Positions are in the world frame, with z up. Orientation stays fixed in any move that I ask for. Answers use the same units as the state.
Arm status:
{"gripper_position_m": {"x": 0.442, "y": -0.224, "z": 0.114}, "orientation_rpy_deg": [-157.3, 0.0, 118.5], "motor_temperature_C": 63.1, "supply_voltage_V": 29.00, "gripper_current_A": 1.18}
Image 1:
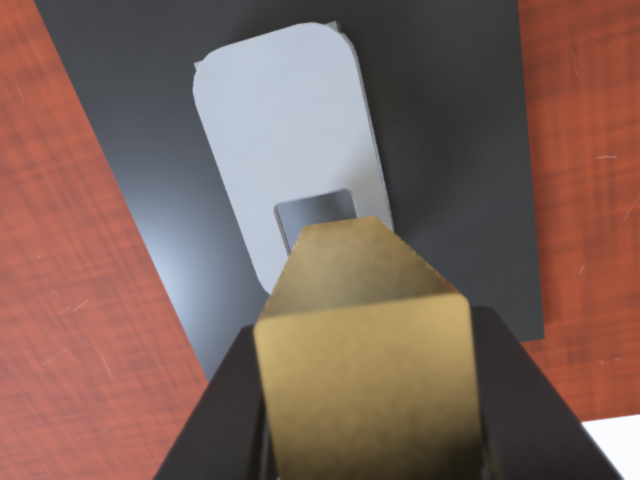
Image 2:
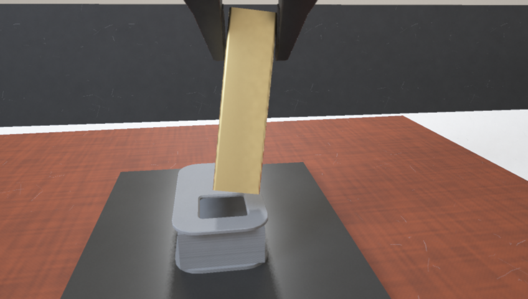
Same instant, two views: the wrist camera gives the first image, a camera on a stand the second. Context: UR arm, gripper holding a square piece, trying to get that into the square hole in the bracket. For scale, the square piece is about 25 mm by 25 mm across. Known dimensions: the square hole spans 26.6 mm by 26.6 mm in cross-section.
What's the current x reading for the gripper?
0.442
